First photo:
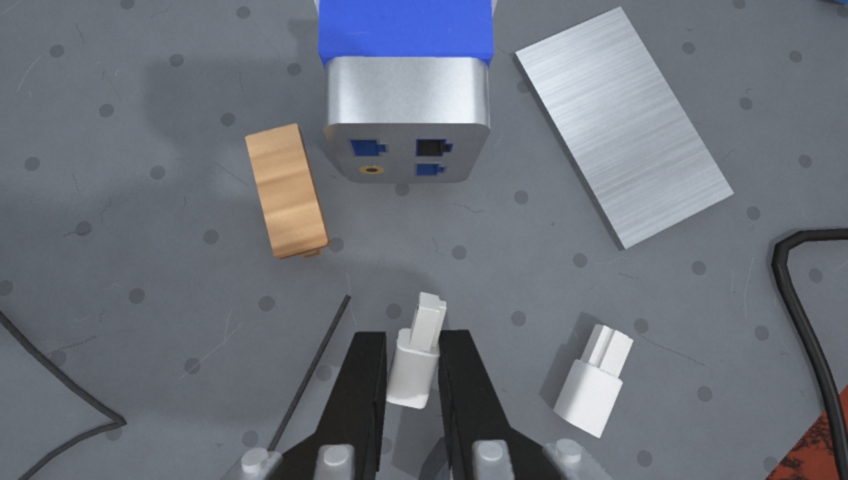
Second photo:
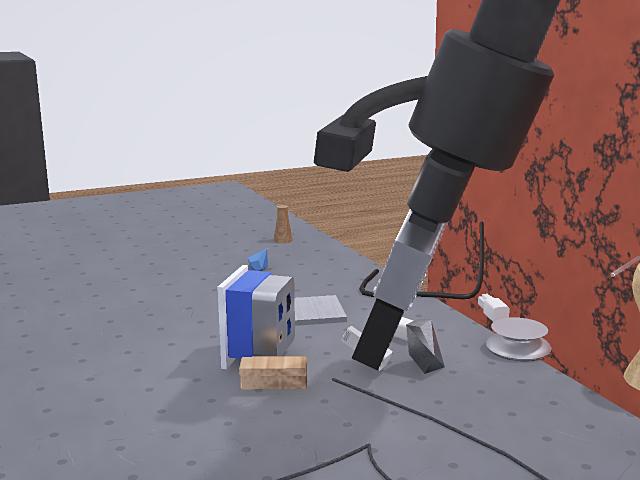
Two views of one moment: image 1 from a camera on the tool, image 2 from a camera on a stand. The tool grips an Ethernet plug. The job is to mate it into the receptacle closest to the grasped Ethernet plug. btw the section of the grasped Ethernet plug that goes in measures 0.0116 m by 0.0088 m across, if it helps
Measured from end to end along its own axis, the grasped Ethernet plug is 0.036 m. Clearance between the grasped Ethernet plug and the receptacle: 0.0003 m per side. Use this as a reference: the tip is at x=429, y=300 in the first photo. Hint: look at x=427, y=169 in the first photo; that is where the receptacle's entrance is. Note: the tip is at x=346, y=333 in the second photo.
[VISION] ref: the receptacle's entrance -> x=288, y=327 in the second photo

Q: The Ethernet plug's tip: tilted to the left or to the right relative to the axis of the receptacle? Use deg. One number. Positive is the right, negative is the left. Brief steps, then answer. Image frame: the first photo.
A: Tip at x=429, y=300
30 mm back along its center line: x=409, y=378
If it were straight, that would be at x=431, y=398
The difference has a component of 22.6 px to the left
At about 3.04 px/mm, that's 22.6 / 3.04 = 7.4 mm
Its back end leans asin(7.4 / 30) = 14° that way, so its tip points to the right
Answer: 14

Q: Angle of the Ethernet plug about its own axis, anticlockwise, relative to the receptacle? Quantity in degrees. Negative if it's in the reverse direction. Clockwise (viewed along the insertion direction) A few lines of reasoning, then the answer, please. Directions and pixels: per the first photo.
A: Across its tip, its midline runs from x=416, y=298 to x=442, y=303
Matched to the receptacle, that would run from x=416, y=298 to x=442, y=303
So it's rolled about 0°
Answer: 0

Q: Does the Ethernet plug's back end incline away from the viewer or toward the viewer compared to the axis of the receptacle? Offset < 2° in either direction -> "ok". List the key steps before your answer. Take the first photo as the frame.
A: If it were straight, the Ethernet plug would be seen about 90° from end-on
It's seen about 115° from end-on
Its back end leans 115 - 90 = 25° away from the viewer, so its tip points toward the viewer
Answer: away
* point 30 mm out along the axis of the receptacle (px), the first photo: x=428, y=257
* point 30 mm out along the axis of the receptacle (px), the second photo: x=327, y=331
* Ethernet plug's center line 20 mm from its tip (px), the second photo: x=368, y=348
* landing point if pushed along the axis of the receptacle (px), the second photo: x=288, y=327
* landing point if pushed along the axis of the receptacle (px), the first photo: x=427, y=169
